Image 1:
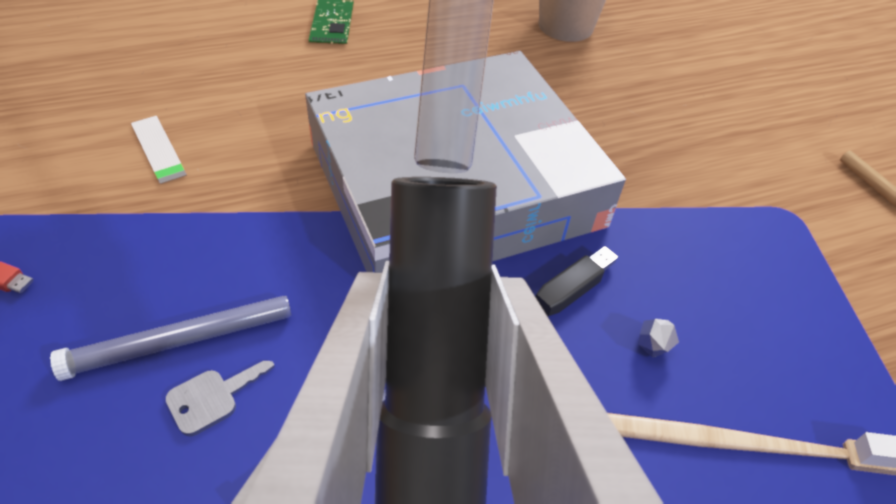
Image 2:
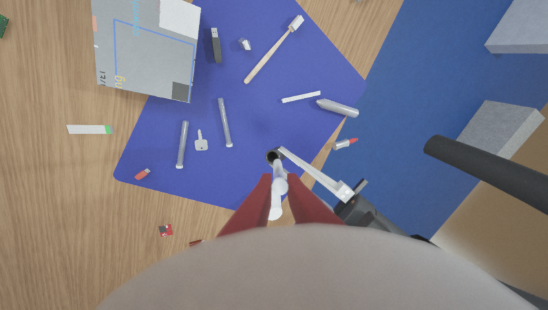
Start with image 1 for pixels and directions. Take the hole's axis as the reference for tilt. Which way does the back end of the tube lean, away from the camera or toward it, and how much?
Toward the camera, 10.9 degrees.
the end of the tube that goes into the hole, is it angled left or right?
left
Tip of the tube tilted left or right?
Left
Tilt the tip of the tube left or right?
Right
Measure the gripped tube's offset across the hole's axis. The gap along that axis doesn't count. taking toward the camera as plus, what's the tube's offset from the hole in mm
+9.4 mm
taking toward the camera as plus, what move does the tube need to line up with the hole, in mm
-9.4 mm
